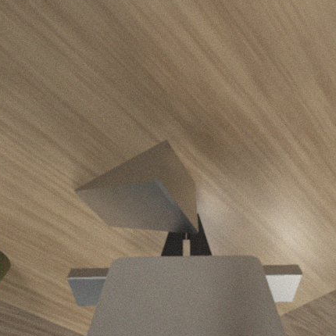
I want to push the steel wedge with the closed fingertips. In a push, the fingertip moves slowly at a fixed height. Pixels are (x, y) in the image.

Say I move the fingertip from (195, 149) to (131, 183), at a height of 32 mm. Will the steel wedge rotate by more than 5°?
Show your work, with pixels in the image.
In the image, it goes mostly left.
The center of mass is at (144, 192). Projected to the push's height, it's at (140, 207).
The push's line passes above the center of mass.
Pushing left, above the center of mass, turns it counterclockwise.
Answer: Yes
